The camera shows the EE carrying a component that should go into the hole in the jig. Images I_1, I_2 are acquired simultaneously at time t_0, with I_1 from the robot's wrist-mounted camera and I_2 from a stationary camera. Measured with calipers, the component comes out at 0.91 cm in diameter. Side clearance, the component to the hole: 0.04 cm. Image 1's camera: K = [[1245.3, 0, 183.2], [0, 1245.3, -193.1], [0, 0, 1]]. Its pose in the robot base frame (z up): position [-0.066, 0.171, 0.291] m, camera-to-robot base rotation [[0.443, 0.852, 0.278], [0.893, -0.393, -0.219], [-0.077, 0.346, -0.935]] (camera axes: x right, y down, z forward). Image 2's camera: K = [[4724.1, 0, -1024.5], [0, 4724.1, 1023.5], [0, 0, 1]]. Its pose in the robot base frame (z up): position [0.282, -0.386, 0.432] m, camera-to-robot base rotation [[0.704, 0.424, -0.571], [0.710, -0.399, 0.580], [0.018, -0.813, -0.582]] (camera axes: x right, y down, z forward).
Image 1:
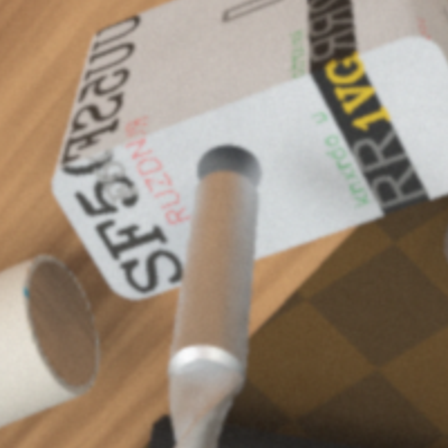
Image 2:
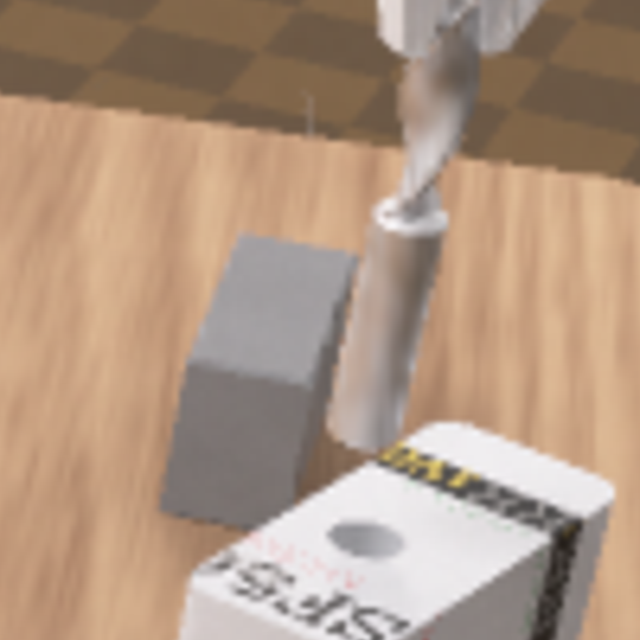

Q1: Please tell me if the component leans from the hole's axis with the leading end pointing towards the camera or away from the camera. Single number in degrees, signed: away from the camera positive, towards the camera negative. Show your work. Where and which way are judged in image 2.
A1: Leading end at x=362, y=435
50 mm back along its center line: x=441, y=80
If it were straight, that would be at x=439, y=69
The difference has a component of 10.7 px towards the camera
At about 3.31 px/mm, that's 10.7 / 3.31 = 3.2 mm
Its rear end leans asin(3.2 / 50) = 4° that way, so its leading end points away from the camera
Answer: 4
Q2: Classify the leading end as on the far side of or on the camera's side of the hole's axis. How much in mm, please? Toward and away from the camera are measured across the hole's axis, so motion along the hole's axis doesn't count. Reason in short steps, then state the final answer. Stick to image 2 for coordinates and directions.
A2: Image 2: leading end at x=362, y=435, hole at x=366, y=539
Image 1: leading end at x=227, y=192, hole at x=229, y=172
Let g be the gap along the axis, d the offset away from image 2's camera, and s the offset to the right in image 2
s ≈ -3.2 mm
In image 2 it looks 12.9 mm out along the axis: 0.88 g + 0.47 d = 12.9
In image 1 it looks 2.8 mm out along the axis: 0.6 g - 0.66 d + 0.46 s = 2.8
Solving: g = 12.2 mm, d = 4.6 mm
Answer: 4.6 mm to the far side
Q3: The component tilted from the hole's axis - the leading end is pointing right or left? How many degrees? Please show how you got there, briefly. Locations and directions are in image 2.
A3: Leading end at x=362, y=435
50 mm back along its center line: x=441, y=80
If it were straight, that would be at x=439, y=69
The difference has a component of 3.8 px right
At about 8.58 px/mm, that's 3.8 / 8.58 = 0.4 mm
Its rear end leans asin(0.4 / 50) = 0° that way
Answer: 0°
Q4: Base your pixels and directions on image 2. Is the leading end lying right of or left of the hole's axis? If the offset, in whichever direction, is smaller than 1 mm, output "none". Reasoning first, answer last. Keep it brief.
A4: Leading end at x=362, y=435, hole at x=366, y=539
Gap along the axis ≈ 12.2 mm
Pushed straight in, it lands at x=344, y=518
Its miss has a component of 26.1 px left
Scale that way ≈ 8.07 px/mm
Offset = 26.1 / 8.07 = 3.2 mm
Answer: Left
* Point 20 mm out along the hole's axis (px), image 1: x=222, y=263
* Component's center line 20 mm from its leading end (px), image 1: x=214, y=300
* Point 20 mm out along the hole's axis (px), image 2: x=396, y=400
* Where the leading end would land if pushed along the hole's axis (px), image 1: x=230, y=141
